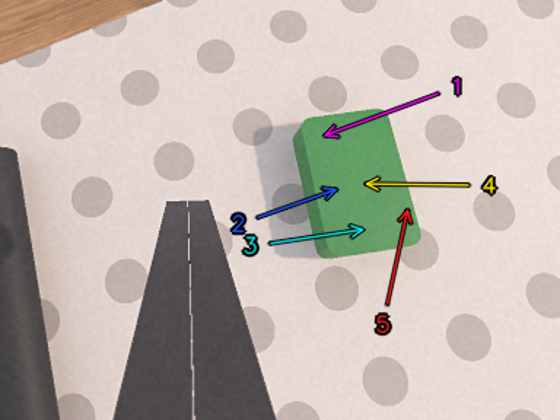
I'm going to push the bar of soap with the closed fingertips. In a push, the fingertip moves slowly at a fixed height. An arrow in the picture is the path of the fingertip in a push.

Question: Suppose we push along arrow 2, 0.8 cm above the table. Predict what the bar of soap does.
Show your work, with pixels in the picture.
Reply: The push goes from (257, 217) to (335, 189).
In the picture, it goes mostly right.
The center of mass is at (352, 183).
The push's line passes through the center of mass.
Pushing right, through the center of mass, slides it with almost no turn.
Answer: It slides along with almost no turn.
